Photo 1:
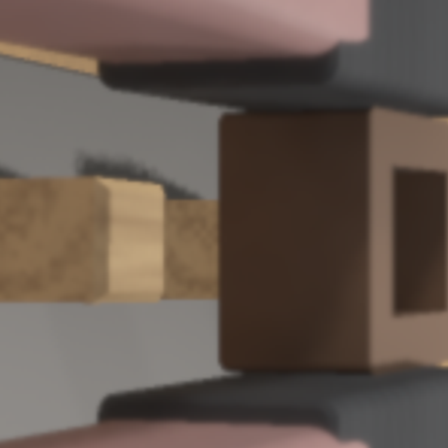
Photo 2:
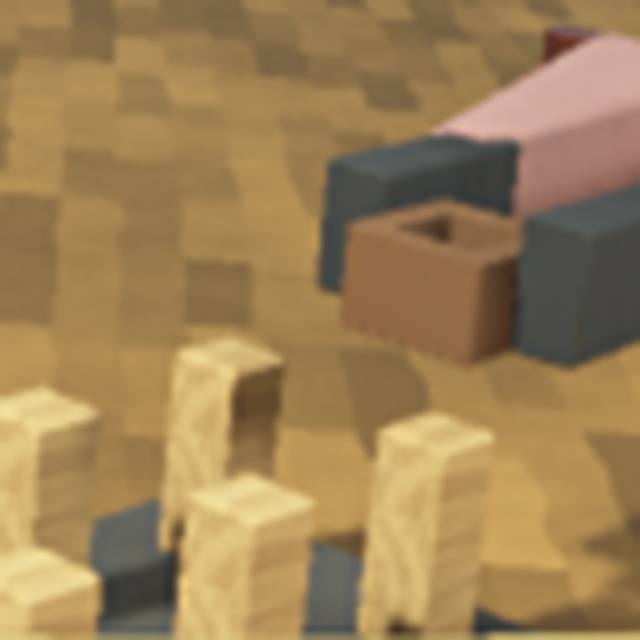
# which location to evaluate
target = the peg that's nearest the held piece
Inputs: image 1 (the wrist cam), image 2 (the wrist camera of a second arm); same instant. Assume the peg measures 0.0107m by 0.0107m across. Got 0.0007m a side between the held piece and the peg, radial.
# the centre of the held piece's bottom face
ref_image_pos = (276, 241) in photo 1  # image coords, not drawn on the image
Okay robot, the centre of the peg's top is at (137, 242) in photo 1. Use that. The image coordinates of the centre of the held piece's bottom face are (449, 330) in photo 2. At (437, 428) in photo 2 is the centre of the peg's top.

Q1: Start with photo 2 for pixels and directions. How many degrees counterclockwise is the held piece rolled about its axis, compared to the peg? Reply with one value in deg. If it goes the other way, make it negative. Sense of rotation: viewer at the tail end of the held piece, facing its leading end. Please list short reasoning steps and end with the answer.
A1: Across its leading end, its midline runs from (385, 309) to (516, 351)
Matched to the peg, that would run from (386, 309) to (514, 352)
So it's rolled about 2° counterclockwise
=> +2
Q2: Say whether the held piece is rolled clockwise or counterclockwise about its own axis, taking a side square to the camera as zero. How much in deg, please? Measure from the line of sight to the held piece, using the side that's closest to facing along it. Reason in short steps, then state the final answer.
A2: Across its leading end, its midline runs from (385, 309) to (516, 351)
Square to the camera, that would run from (368, 321) to (530, 339)
So it's rolled about 34° clockwise
=> 34 degrees clockwise
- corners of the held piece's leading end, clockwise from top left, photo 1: (216, 110), (328, 127), (328, 355), (216, 372)
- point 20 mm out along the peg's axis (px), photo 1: (346, 242)
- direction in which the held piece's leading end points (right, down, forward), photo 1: [-0.96, 0.00, 0.29]
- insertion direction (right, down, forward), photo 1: [-0.96, 0.00, 0.29]
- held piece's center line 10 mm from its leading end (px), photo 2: (457, 255)
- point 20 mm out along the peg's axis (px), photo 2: (454, 282)
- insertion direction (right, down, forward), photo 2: [-0.09, 0.98, 0.18]
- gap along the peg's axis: 13.5 mm
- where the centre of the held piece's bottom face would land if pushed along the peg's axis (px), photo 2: (438, 428)
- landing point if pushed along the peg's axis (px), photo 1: (136, 241)
